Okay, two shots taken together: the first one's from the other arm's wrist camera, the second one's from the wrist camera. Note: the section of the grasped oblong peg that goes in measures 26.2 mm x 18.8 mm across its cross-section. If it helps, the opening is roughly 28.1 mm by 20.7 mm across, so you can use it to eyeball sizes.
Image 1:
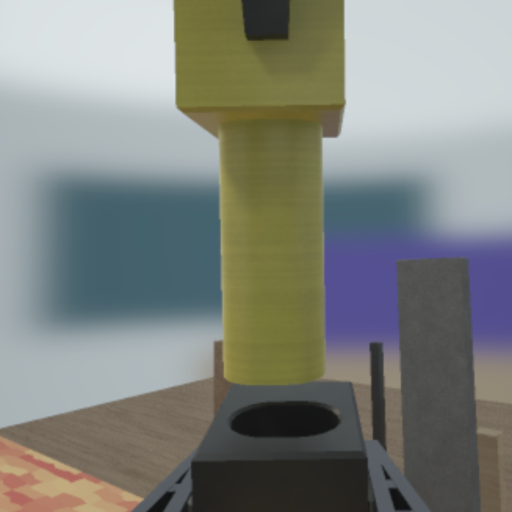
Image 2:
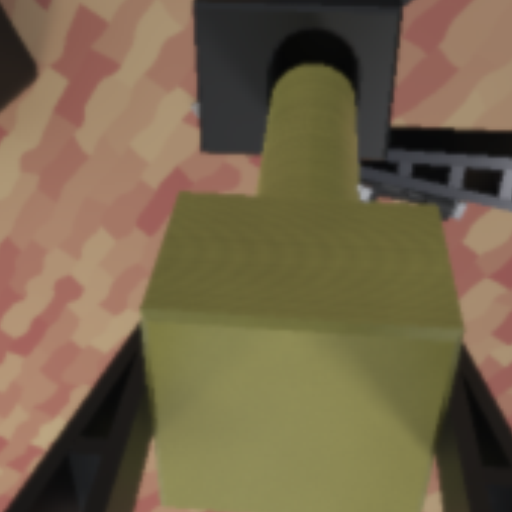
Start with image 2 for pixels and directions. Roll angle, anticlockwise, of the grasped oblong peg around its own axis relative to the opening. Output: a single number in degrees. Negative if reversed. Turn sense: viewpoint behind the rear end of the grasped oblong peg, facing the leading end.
-1

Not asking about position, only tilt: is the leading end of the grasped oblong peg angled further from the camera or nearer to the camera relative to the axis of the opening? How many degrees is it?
0 degrees

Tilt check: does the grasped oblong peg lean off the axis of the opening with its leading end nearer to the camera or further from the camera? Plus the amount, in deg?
0 degrees

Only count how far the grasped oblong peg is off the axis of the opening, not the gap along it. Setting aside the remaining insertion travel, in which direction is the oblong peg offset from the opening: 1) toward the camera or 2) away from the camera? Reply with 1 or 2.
2

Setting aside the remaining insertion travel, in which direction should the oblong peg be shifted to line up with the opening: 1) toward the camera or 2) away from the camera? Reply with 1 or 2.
1

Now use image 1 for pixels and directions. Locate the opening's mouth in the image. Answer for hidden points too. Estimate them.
(285, 417)

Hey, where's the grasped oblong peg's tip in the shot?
(275, 372)

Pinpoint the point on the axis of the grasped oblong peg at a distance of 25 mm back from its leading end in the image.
(273, 276)

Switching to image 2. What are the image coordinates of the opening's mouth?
(313, 88)

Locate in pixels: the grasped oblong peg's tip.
(312, 119)

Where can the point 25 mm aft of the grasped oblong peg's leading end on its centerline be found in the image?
(308, 174)

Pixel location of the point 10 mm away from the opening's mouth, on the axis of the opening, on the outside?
(312, 105)

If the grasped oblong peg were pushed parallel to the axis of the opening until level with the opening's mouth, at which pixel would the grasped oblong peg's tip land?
(313, 97)

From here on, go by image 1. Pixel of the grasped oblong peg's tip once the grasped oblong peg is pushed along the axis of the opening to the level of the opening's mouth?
(275, 418)
